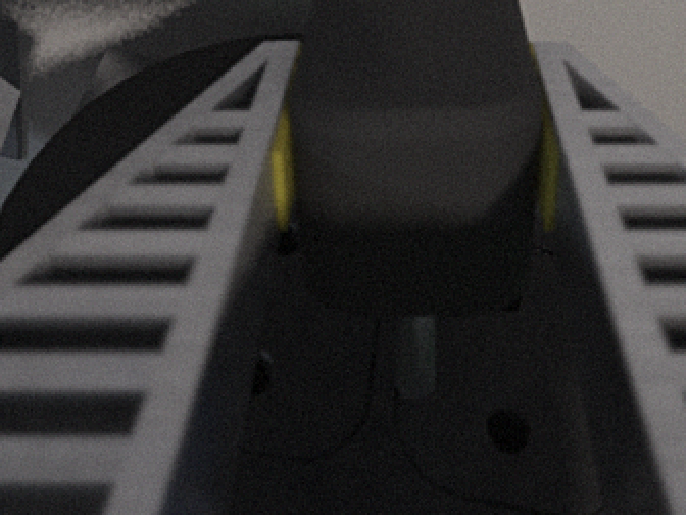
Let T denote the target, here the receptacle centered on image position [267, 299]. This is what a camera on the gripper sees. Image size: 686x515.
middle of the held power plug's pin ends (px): (415, 324)
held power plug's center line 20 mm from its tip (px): (415, 196)
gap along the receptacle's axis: 0.3 cm
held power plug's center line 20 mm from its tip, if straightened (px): (466, 231)
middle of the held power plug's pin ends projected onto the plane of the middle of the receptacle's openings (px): (409, 336)
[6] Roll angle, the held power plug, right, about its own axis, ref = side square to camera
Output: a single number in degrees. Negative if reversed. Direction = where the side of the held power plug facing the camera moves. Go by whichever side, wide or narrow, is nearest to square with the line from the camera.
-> 0
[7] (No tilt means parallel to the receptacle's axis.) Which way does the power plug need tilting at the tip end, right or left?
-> Left
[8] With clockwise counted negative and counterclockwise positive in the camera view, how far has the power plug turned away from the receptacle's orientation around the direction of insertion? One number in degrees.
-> +2°
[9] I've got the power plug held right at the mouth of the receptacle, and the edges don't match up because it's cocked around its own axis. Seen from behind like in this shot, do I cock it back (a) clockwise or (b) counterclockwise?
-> a
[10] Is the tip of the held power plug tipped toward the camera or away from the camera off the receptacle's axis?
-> toward
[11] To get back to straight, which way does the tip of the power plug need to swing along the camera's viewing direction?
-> Away from the camera
